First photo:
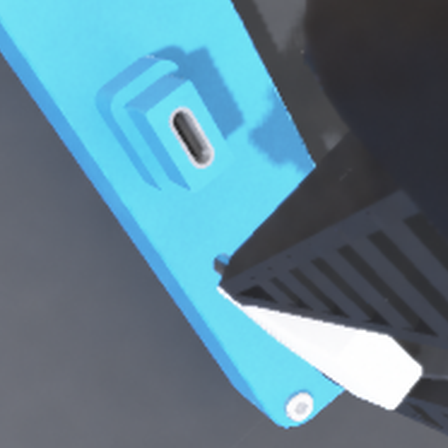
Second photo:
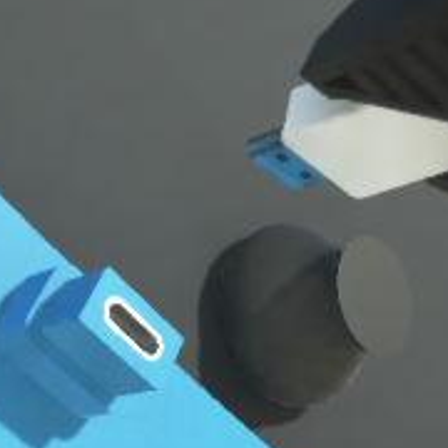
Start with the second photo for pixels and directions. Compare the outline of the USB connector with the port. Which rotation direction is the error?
Counterclockwise
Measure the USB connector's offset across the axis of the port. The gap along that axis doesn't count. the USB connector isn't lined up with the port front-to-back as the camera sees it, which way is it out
back, away from the camera
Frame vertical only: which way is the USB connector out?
Toward the top
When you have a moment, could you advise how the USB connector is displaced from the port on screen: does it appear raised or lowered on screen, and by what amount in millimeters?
Raised, 12.7 mm
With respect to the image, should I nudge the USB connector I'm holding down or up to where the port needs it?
down
